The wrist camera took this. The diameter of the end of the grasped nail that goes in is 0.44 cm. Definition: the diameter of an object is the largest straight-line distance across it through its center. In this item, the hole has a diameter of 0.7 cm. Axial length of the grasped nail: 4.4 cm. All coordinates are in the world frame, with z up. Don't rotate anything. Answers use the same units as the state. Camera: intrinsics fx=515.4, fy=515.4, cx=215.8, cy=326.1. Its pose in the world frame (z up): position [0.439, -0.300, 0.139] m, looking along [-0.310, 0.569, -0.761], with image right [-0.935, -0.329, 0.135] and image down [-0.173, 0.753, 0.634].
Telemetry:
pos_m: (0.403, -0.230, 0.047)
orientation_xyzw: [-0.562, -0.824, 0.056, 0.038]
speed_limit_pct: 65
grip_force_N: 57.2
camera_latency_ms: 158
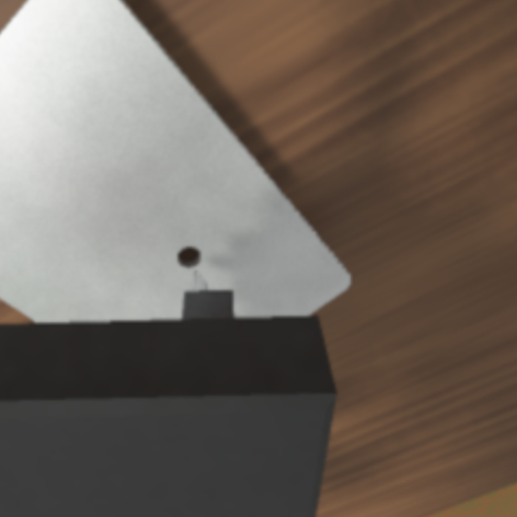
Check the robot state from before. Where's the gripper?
(0.403, -0.230, 0.047)

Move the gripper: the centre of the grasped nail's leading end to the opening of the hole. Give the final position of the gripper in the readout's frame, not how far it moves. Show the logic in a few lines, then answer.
Now at (0.403, -0.230, 0.047)
Move by (0.001, 0.000, -0.007)
x: 0.403 + 0.001 = 0.404
y: -0.230 + 0.000 = -0.230
z: 0.047 - 0.007 = 0.040
So: (0.404, -0.230, 0.040)
